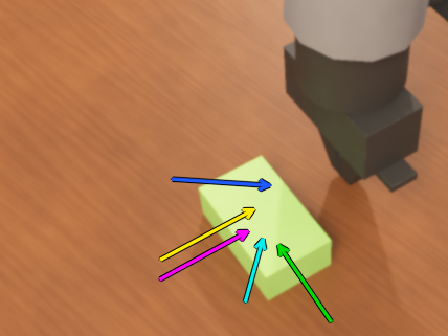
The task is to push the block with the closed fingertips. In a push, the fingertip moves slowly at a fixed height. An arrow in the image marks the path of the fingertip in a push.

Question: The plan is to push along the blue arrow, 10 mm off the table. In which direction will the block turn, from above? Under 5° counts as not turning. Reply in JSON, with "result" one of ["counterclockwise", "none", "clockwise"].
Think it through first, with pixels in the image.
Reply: The push goes from (173, 179) to (268, 185).
In the image, it goes mostly right.
The center of mass is at (264, 226).
The push's line passes above the center of mass.
Pushing right, above the center of mass, turns it clockwise.
Answer: {"result": "clockwise"}
